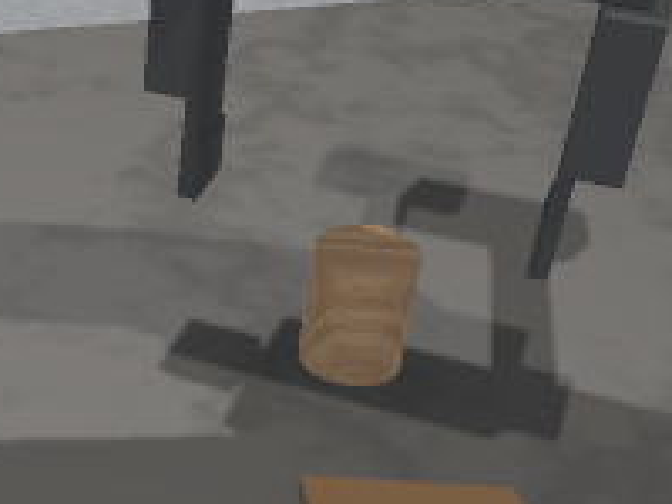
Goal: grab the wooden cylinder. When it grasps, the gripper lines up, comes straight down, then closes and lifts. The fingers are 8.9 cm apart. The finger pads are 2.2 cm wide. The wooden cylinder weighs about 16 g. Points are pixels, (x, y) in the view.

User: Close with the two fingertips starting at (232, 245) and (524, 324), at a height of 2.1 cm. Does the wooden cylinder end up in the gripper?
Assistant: Yes.
